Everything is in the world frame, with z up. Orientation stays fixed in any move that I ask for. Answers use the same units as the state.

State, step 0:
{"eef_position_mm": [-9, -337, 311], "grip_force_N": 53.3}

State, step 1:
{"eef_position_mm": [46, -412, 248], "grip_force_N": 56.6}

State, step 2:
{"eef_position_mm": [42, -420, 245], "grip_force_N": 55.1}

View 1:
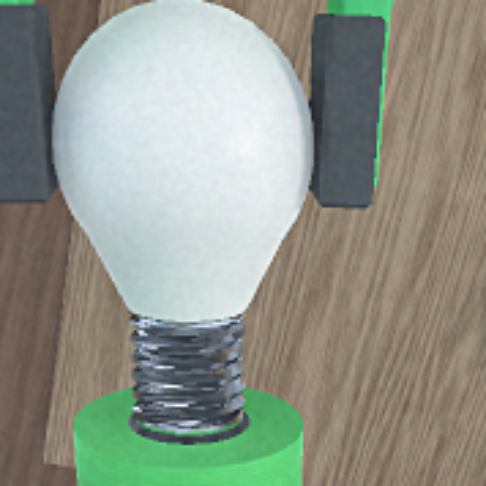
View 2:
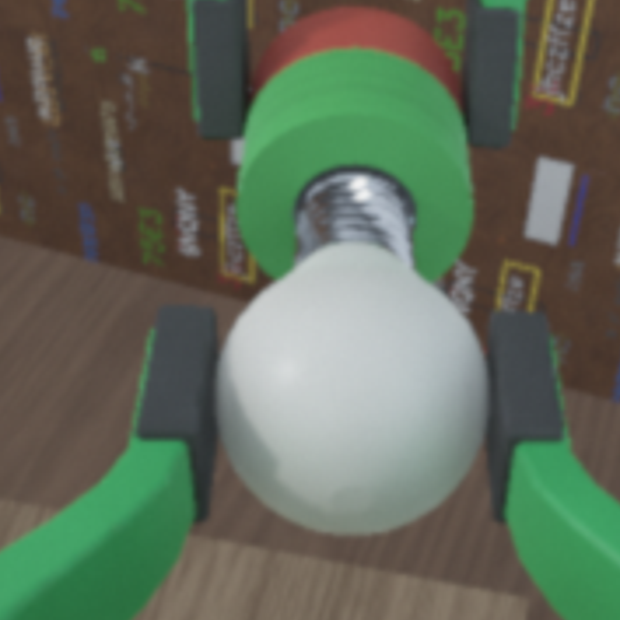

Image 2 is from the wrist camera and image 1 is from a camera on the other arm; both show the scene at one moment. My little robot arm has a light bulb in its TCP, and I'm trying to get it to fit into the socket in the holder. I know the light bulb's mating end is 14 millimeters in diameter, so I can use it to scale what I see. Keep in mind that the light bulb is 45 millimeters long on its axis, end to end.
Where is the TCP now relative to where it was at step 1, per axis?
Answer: [-4, -8, -3]
